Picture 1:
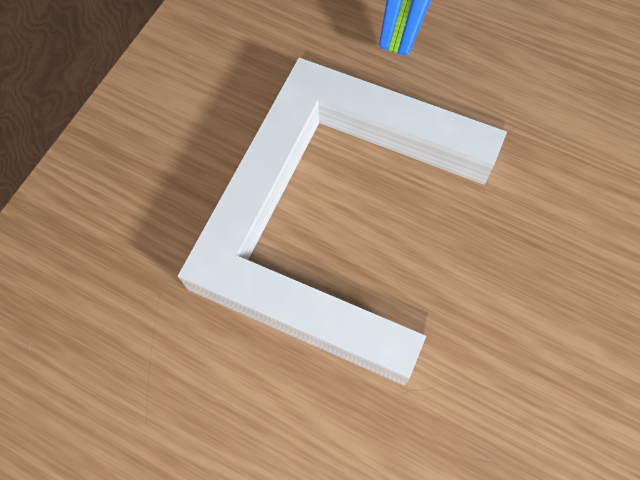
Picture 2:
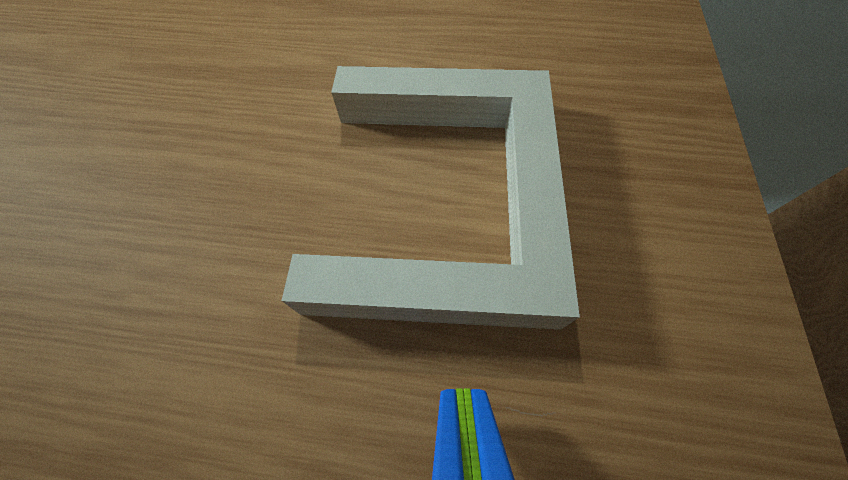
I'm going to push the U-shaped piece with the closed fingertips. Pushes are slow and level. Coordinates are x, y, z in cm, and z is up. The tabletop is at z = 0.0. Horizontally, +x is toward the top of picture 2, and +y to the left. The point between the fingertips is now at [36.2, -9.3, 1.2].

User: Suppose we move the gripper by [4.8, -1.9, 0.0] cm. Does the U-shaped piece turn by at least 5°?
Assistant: Yes.
